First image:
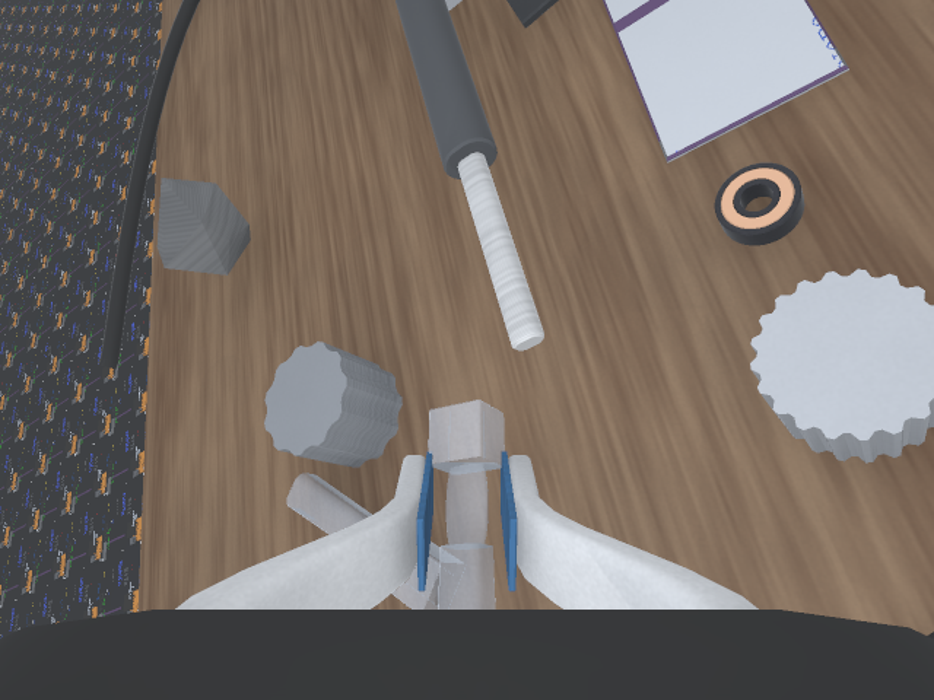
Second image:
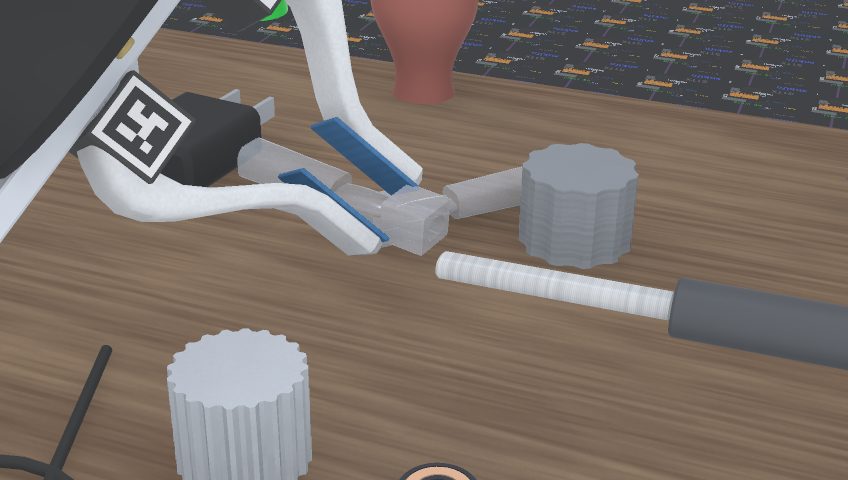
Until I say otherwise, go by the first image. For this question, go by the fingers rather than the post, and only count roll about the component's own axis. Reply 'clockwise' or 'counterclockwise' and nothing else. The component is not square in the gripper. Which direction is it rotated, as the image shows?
counterclockwise

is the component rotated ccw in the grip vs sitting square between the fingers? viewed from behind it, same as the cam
yes

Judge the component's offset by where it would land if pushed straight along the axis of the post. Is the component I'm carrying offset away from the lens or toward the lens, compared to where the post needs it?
It's offset away from the lens.

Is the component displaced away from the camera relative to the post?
Yes

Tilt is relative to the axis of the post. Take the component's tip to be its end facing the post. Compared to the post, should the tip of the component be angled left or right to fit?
Left.

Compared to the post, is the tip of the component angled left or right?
Right.

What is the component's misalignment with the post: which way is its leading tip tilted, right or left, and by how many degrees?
Right, 13 degrees

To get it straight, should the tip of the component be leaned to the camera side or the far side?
Lean it 2° to the far side.

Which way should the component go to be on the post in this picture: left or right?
right
